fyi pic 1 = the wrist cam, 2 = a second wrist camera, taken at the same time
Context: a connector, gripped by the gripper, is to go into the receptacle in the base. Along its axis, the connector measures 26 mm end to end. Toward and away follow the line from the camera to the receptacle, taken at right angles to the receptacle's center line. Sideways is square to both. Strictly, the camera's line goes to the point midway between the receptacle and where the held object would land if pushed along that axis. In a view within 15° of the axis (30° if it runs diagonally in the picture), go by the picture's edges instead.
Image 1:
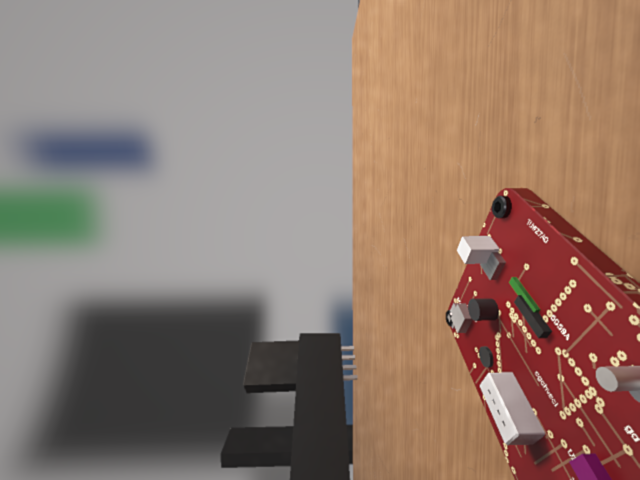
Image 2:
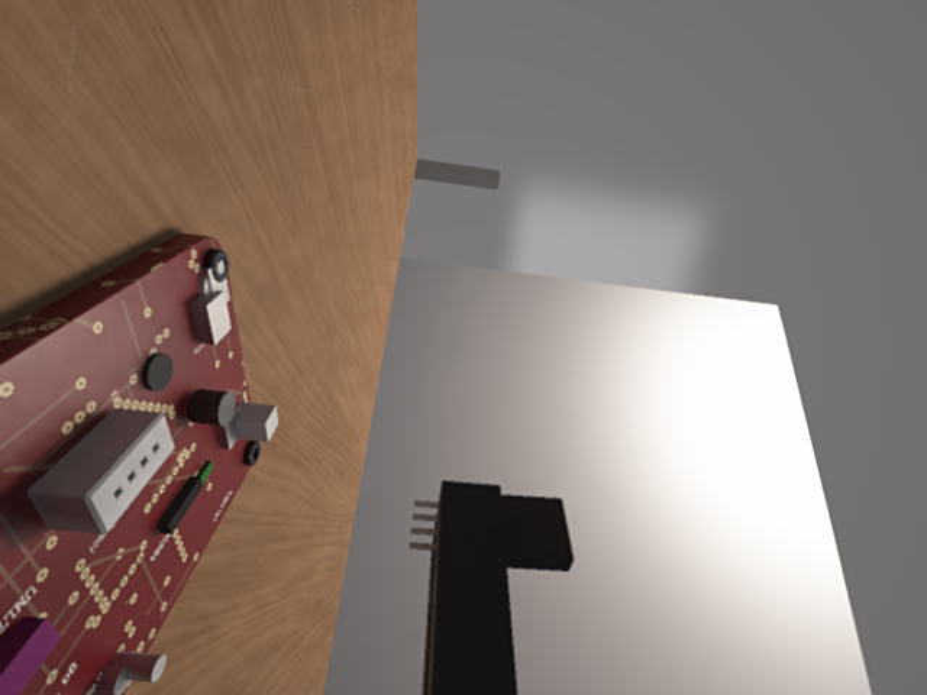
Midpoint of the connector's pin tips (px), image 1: (355, 362)
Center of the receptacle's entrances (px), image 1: (496, 407)
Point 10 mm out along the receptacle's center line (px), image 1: (457, 408)
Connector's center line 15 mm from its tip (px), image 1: (293, 364)
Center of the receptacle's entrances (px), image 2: (138, 469)
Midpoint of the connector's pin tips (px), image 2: (411, 523)
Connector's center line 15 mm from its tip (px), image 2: (501, 529)
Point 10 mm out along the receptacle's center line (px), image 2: (215, 476)
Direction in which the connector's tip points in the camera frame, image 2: [-1.00, -0.08, -0.04]
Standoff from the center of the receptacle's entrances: 36.7 mm
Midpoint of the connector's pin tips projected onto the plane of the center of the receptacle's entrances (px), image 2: (184, 502)
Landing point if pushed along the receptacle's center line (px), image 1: (506, 359)

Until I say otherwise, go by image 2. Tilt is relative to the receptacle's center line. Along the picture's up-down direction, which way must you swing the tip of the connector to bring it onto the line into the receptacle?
Upward

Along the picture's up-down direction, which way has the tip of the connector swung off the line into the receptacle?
Downward

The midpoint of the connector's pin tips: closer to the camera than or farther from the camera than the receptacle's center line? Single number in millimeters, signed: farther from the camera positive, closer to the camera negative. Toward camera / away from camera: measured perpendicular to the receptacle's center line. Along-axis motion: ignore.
+14.5

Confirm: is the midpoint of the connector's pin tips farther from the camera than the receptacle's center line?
Yes

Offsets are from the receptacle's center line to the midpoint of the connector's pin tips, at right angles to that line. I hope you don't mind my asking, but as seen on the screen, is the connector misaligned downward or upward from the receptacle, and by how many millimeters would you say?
Downward, 3.9 mm

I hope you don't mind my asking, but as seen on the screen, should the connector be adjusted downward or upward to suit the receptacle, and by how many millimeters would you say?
Upward, 3.9 mm

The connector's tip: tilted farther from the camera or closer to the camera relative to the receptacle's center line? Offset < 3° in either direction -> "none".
none

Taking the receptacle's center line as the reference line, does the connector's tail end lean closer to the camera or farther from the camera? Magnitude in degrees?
2° closer
